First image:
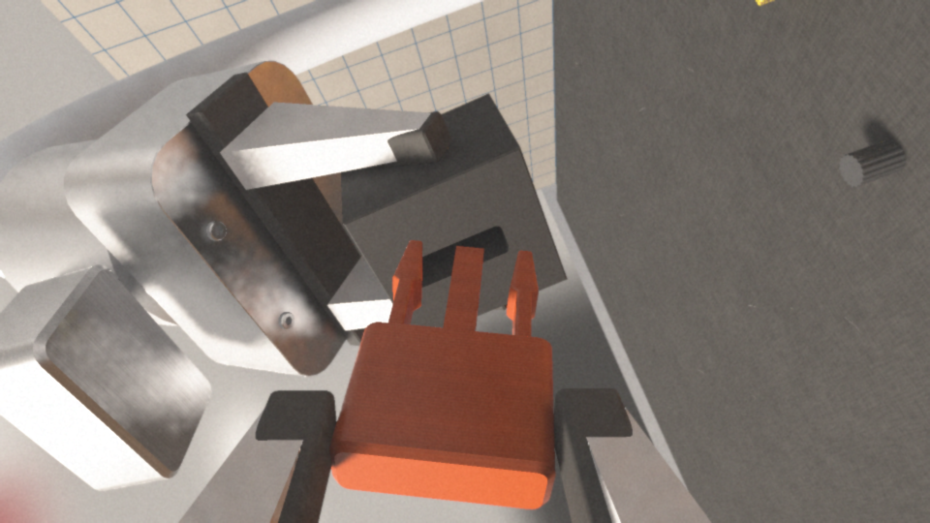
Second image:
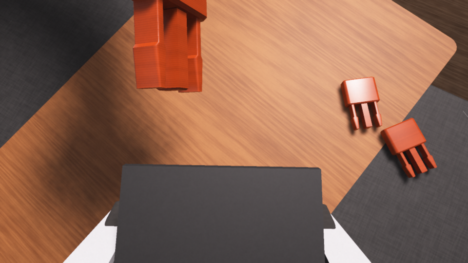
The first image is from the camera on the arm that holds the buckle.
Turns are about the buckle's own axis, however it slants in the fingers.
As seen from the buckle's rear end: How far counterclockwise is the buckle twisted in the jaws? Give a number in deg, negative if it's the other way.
-2
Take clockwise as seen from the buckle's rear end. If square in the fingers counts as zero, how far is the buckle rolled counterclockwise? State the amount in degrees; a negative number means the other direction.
-2
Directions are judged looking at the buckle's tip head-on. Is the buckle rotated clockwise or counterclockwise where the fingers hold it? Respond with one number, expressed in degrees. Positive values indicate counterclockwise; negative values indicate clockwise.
+2
